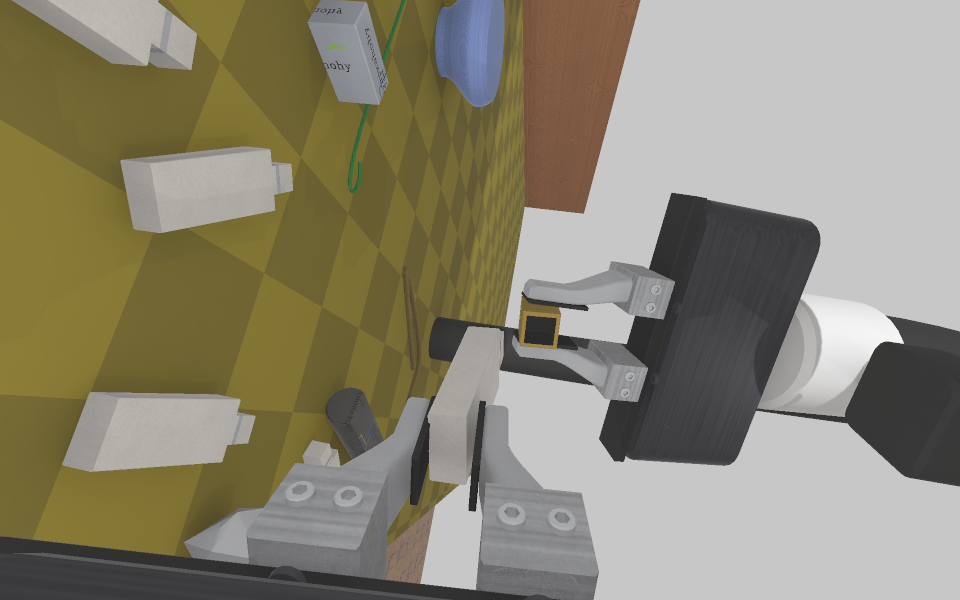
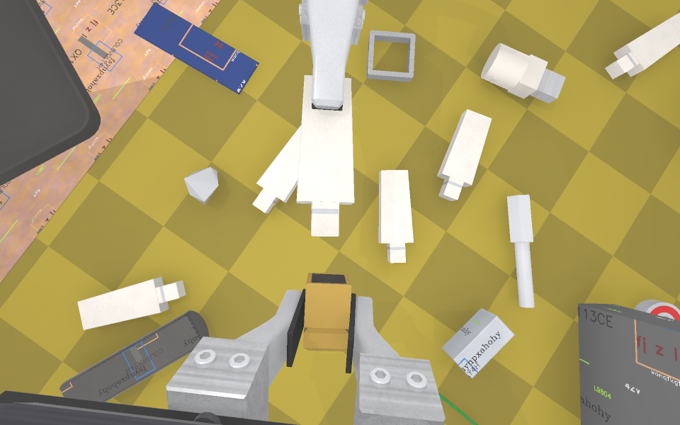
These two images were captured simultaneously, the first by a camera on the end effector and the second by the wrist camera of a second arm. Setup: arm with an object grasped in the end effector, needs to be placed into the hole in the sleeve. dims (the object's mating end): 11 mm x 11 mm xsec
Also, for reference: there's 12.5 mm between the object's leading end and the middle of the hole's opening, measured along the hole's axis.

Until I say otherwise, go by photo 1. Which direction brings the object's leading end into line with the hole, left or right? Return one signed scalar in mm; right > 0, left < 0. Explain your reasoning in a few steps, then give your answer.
Tip at [489, 342], hole at [540, 330]
Gap along the axis ≈ 12.5 mm
Pushed straight in, it lands at [490, 331]
Its miss has a component of 49.2 px left
Scale that way ≈ 2.43 px/mm
Offset = 49.2 / 2.43 = 20.2 mm
Answer: 20.2
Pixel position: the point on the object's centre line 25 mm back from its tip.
[477, 372]
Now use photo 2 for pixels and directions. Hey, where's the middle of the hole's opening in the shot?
[328, 278]
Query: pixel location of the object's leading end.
[324, 236]
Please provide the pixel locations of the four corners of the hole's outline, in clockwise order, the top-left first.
[312, 273], [344, 274], [346, 283], [311, 282]
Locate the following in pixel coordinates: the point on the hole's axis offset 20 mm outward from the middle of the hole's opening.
[331, 223]
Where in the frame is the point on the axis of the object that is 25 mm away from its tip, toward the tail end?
[325, 177]
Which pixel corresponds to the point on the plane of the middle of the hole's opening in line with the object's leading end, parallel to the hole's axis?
[322, 265]
